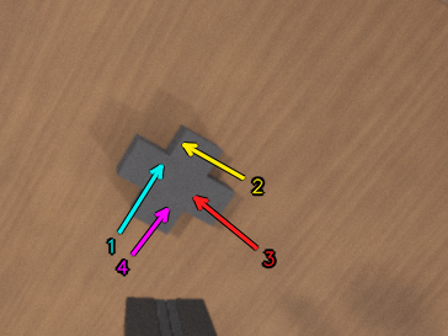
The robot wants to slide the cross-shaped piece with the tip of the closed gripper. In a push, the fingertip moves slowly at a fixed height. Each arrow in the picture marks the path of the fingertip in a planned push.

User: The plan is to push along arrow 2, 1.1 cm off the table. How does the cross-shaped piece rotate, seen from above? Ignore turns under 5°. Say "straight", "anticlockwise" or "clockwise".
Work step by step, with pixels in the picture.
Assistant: The push goes from [243, 178] to [184, 145].
In the picture, it goes mostly left.
The center of mass is at [174, 179].
The push's line passes above the center of mass.
Pushing left, above the center of mass, turns it counterclockwise.
Answer: anticlockwise
